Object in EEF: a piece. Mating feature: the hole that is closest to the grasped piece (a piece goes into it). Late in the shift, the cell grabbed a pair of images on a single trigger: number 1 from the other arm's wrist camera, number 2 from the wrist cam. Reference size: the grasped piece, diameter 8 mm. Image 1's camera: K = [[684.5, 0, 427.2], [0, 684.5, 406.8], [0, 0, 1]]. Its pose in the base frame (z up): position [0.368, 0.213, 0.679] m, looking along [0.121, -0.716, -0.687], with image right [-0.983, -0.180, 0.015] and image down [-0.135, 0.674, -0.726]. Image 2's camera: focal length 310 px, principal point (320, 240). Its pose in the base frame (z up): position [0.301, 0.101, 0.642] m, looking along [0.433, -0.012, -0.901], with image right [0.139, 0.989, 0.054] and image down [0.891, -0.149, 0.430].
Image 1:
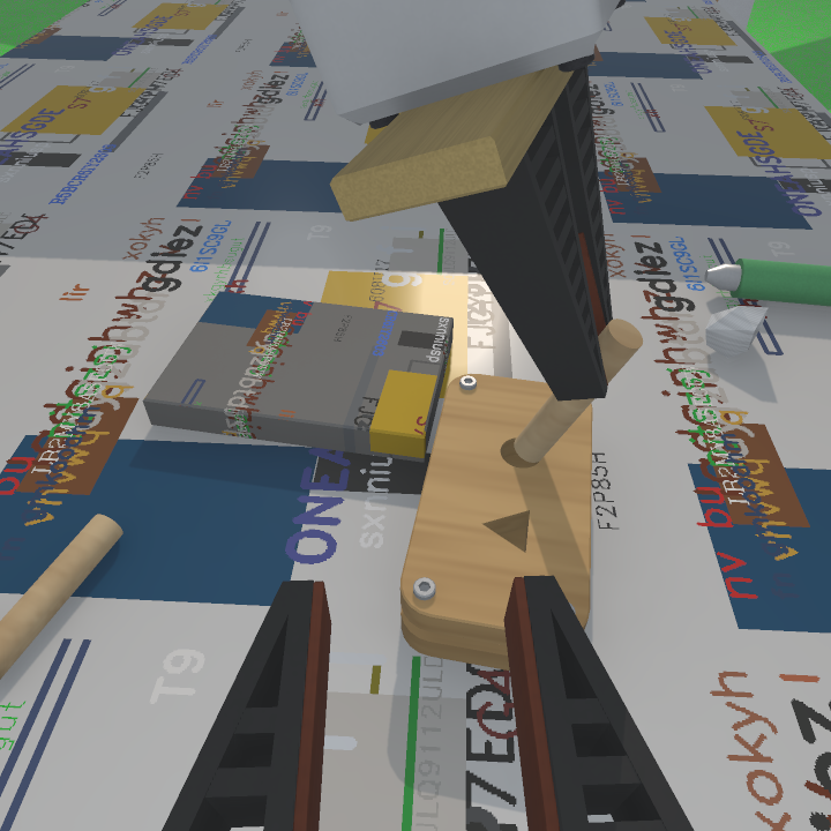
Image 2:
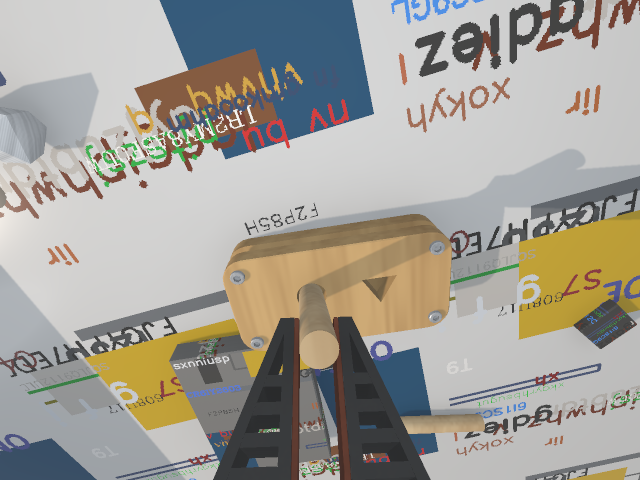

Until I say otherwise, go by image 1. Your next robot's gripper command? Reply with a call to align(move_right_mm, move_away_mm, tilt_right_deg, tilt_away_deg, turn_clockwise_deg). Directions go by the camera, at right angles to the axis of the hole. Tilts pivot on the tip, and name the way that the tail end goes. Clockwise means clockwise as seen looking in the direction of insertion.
align(-1.7, -0.1, -21, 3, 0)
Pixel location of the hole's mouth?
(521, 452)
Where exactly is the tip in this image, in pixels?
(528, 449)
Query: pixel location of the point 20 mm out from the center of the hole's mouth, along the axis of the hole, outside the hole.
(530, 393)
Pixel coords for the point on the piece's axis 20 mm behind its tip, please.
(569, 401)
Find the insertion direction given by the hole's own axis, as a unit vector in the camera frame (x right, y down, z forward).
[-0.02, 0.73, 0.69]
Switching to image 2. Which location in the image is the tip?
(311, 294)
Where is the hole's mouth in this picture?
(311, 296)
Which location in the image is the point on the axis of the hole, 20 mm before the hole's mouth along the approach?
(313, 337)
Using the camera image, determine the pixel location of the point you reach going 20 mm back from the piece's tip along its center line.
(313, 313)
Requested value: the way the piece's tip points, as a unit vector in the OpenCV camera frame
[-0.07, -0.08, 0.99]
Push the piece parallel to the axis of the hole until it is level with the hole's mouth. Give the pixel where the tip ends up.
(310, 292)
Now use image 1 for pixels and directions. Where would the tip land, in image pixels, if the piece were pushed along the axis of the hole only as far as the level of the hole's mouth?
(527, 453)
